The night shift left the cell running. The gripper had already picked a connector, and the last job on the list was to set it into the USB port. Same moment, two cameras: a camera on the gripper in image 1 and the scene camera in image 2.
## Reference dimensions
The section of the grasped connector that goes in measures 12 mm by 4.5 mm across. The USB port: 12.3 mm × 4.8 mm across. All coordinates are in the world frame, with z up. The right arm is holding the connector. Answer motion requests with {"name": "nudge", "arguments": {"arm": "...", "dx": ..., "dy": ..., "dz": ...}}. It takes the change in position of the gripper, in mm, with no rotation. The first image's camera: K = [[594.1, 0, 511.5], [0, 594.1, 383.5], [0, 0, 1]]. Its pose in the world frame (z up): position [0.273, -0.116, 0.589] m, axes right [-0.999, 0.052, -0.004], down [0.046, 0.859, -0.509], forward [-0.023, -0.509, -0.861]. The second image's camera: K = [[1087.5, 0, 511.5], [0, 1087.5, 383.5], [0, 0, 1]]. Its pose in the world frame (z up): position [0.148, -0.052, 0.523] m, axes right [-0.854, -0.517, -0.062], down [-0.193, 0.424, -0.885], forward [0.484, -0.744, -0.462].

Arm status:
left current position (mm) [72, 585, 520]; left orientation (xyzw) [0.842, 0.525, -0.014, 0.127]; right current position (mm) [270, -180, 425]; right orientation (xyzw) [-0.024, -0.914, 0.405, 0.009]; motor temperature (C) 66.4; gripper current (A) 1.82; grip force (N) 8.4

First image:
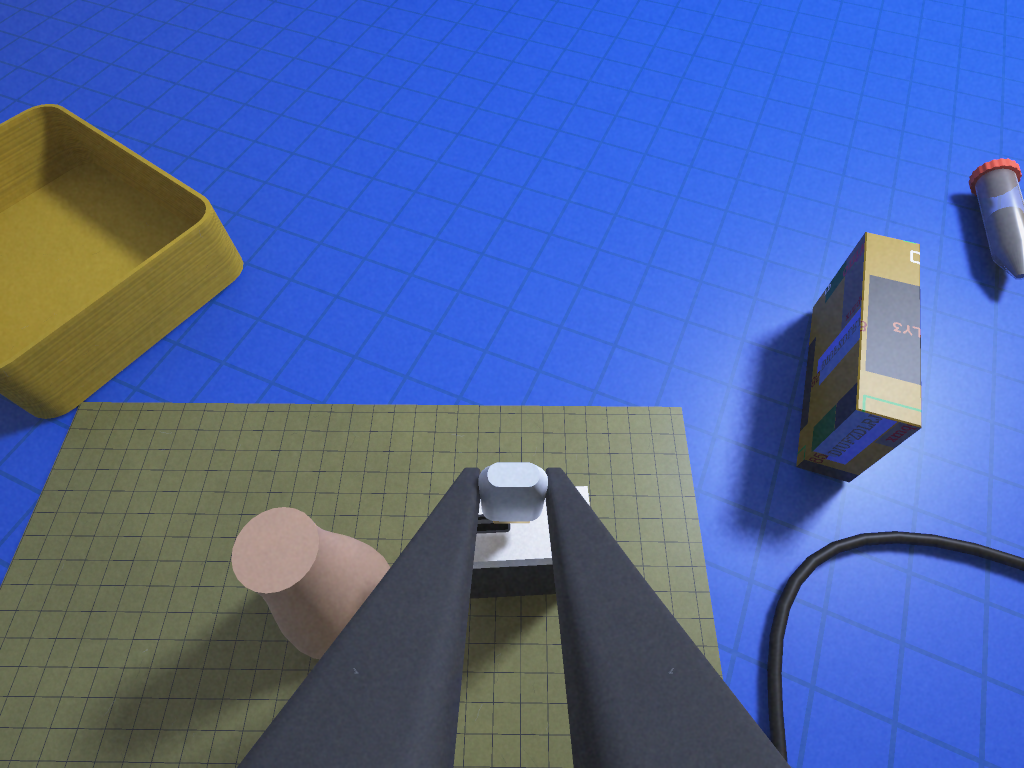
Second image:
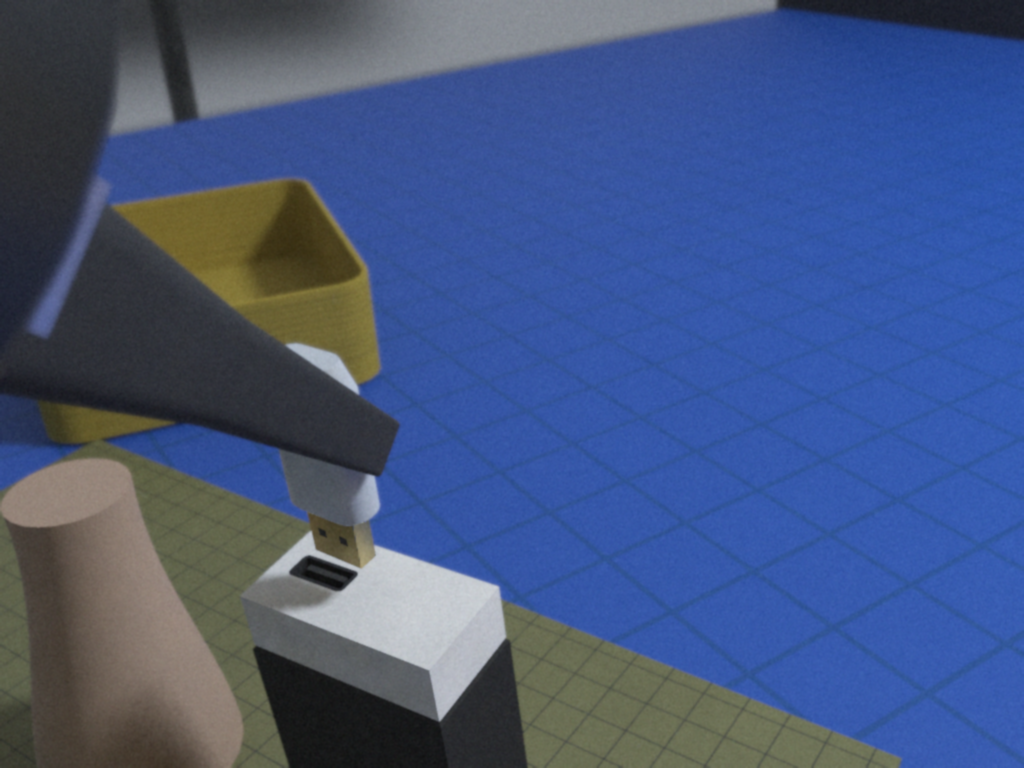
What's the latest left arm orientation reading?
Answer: [0.842, 0.525, -0.014, 0.127]
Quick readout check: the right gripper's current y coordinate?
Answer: -180
